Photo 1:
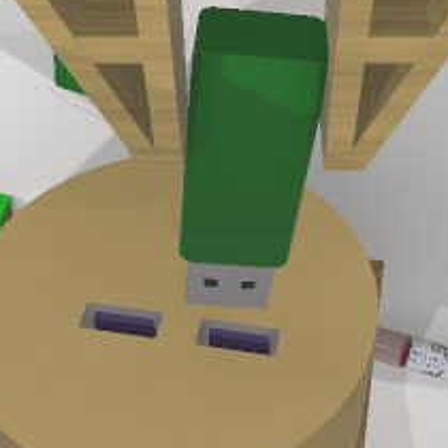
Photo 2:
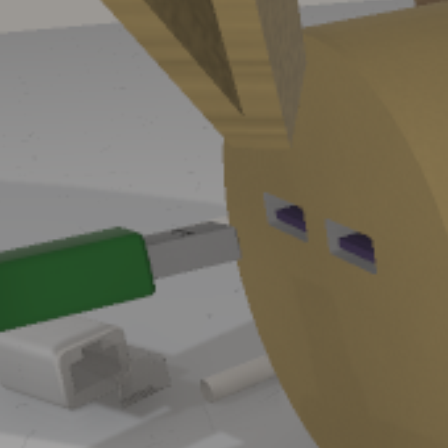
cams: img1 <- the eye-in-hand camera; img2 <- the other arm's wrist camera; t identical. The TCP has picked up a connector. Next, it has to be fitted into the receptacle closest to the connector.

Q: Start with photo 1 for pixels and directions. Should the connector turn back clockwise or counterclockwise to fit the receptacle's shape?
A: clockwise

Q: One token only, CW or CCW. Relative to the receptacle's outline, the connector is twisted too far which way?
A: CCW

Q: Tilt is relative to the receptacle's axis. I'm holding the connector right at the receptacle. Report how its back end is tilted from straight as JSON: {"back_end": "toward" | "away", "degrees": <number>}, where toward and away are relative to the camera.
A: {"back_end": "toward", "degrees": 2}

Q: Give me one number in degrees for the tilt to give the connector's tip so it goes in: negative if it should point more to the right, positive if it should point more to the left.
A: -6°

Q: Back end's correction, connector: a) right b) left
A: b

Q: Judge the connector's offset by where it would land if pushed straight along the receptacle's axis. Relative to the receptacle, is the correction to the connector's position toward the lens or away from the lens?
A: Toward the lens

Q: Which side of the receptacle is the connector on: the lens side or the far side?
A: the far side

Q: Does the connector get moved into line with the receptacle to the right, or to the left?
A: right

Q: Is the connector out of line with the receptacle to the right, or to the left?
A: left

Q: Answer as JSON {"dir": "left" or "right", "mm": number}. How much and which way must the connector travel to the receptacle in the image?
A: {"dir": "right", "mm": 2}
